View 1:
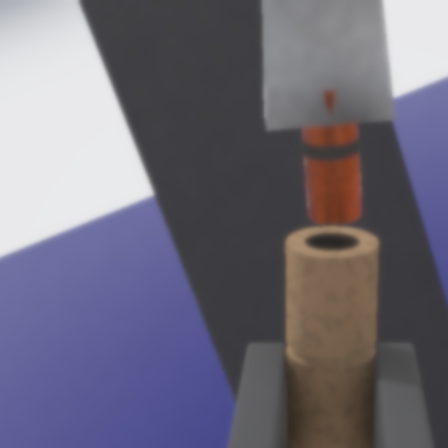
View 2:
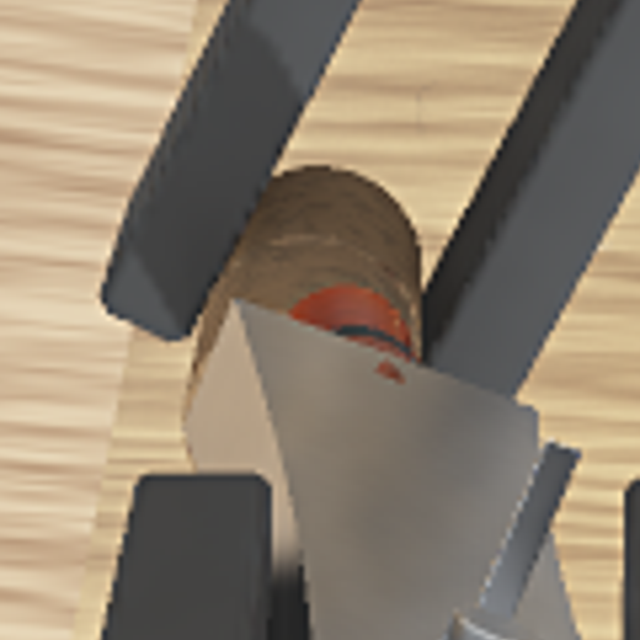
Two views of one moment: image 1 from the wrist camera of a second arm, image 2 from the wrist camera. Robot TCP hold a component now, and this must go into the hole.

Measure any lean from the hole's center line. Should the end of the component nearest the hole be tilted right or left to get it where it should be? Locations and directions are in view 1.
left

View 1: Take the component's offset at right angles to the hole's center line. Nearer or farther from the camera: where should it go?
farther

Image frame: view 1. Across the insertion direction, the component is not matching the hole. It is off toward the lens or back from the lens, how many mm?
Toward the lens, 4.4 mm.

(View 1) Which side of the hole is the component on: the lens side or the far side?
the lens side

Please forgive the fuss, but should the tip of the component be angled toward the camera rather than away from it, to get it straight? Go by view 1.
Yes

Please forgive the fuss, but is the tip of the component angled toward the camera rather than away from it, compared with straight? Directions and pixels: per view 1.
No

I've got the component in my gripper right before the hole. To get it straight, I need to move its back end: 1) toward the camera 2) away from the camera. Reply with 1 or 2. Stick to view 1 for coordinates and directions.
2
